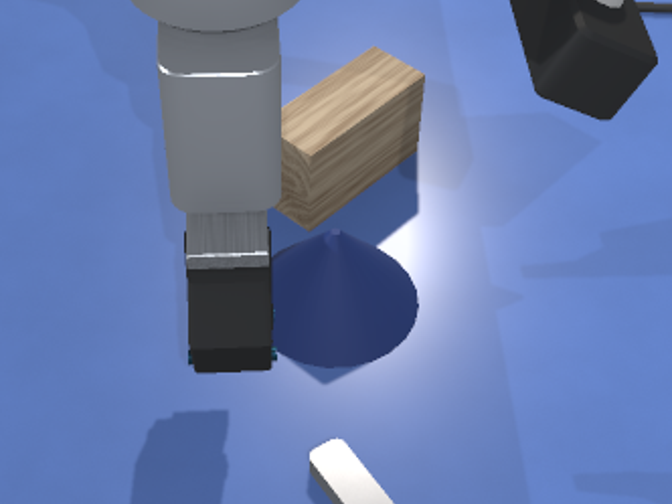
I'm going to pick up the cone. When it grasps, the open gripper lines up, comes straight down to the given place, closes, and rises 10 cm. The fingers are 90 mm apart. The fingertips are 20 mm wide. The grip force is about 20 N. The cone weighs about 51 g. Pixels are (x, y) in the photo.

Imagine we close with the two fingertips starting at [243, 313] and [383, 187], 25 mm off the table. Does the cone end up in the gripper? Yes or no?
No
